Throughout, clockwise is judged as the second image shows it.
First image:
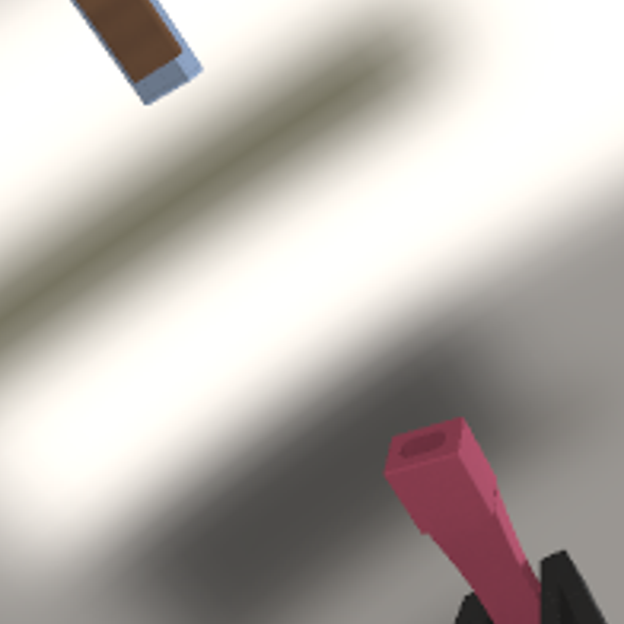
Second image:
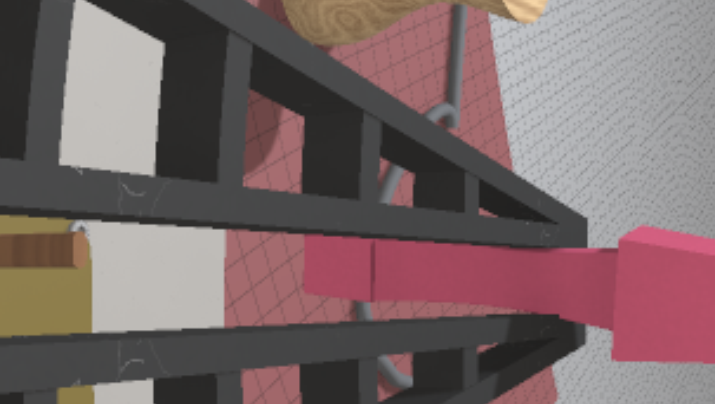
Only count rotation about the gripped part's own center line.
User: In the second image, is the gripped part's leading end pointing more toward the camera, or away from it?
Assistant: Away
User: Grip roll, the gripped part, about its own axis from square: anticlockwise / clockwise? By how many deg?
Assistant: 10 degrees anticlockwise
